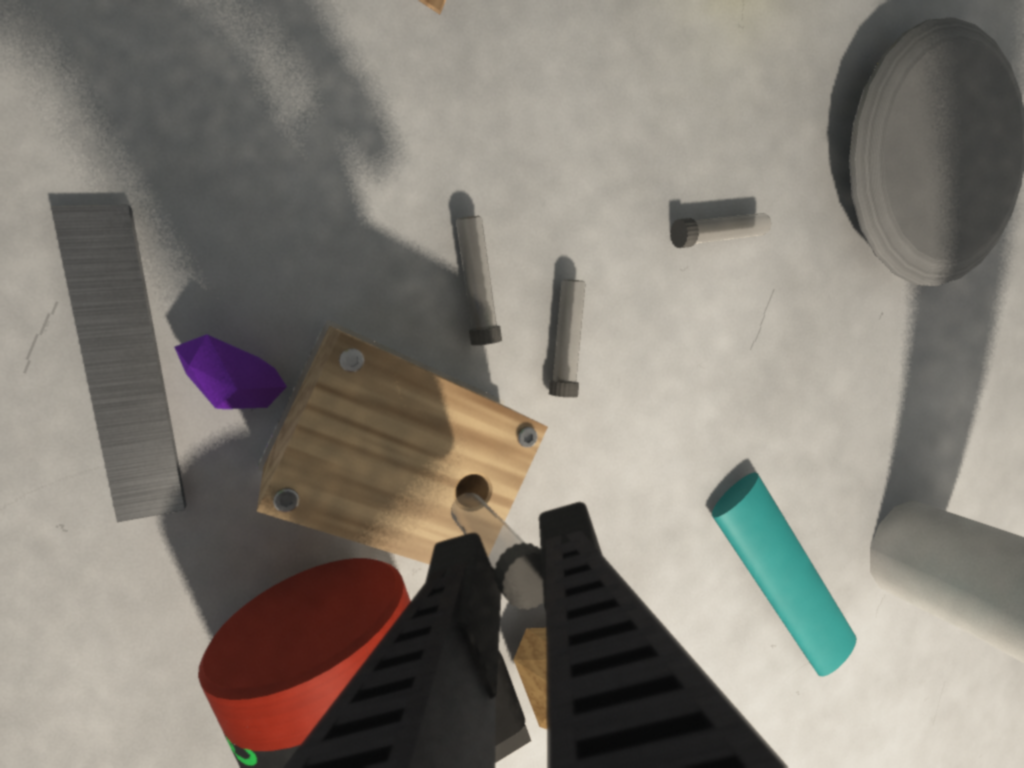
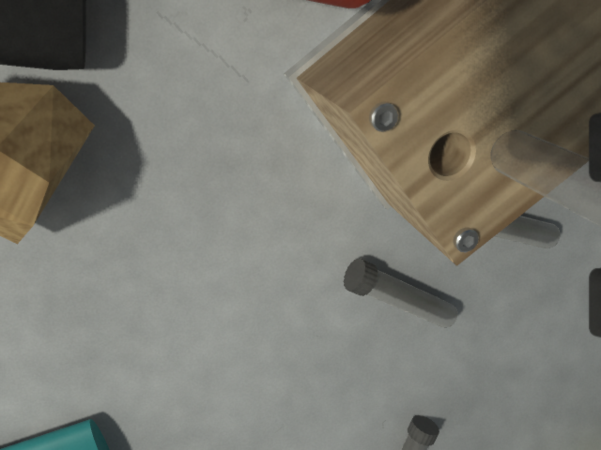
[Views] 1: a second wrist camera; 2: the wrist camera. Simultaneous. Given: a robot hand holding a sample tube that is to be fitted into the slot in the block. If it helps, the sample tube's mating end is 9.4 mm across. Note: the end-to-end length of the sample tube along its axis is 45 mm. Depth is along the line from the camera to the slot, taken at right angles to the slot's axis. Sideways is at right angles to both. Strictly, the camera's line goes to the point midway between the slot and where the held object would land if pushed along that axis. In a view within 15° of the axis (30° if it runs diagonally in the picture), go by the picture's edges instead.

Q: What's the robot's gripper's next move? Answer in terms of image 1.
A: Shift the sample tube 6.5 mm right and 1.0 mm down in the image. Then guide it straight in.
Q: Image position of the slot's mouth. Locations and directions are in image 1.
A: (473, 491)
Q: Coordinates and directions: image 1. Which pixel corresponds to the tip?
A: (466, 508)
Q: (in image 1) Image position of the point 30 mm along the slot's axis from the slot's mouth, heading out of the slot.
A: (508, 528)
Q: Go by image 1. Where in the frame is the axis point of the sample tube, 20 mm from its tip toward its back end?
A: (490, 535)
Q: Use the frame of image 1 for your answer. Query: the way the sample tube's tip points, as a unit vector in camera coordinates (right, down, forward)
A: [-0.35, -0.13, 0.93]
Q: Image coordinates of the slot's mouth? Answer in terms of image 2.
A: (452, 155)
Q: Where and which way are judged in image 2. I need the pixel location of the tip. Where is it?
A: (508, 150)
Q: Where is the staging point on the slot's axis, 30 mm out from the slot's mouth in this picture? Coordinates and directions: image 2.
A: (532, 202)
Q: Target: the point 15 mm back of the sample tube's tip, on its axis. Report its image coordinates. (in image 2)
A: (557, 174)
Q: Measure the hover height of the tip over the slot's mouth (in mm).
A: 15.2
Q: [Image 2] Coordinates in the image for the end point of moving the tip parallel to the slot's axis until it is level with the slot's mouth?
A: (469, 132)
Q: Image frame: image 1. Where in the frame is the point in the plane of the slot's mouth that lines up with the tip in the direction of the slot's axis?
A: (451, 491)
